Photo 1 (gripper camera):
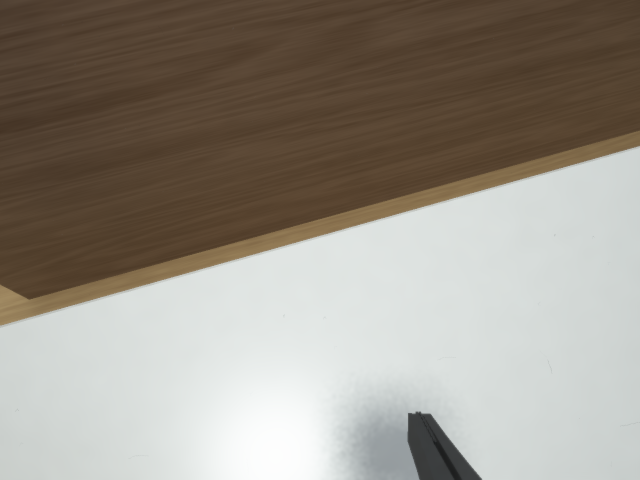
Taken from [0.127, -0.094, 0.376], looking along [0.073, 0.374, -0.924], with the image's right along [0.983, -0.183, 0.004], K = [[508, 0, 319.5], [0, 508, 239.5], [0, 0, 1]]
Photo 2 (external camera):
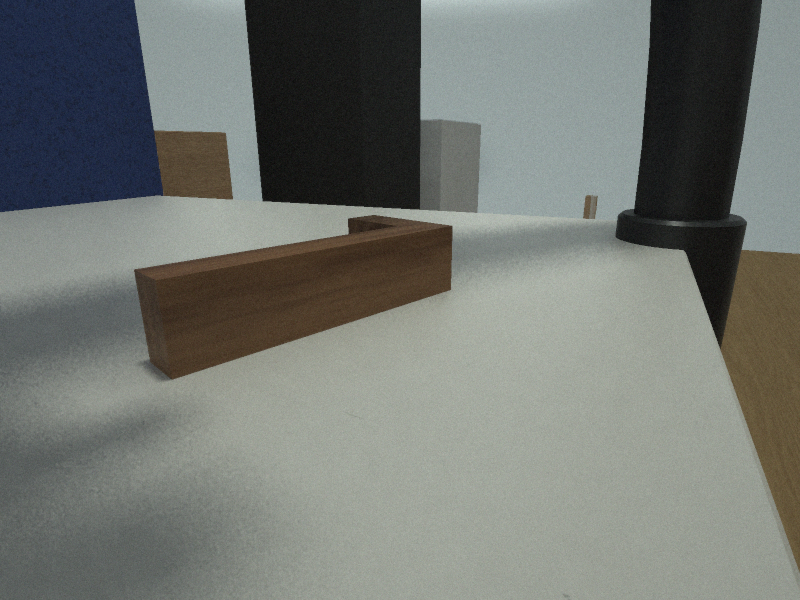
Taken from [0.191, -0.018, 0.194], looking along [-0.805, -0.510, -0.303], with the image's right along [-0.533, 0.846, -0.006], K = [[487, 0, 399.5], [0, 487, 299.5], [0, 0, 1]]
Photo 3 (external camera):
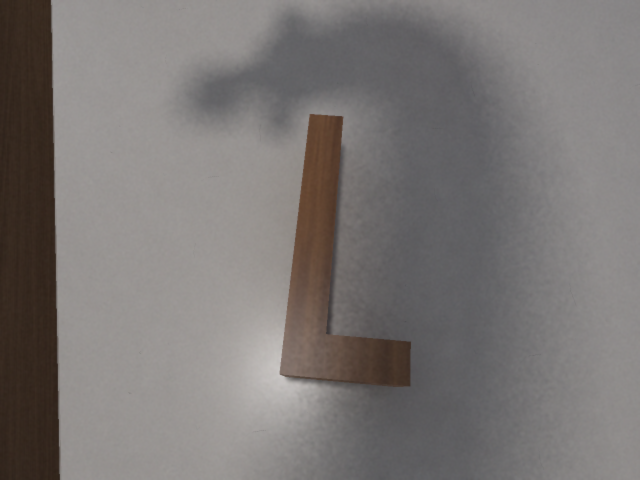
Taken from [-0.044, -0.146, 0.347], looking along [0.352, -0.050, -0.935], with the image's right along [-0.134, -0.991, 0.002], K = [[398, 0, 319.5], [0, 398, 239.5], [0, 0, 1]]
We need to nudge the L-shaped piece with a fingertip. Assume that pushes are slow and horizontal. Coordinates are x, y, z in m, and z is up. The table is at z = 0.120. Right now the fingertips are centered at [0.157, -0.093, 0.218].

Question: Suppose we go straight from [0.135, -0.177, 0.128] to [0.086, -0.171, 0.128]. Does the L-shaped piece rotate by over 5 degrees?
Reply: No
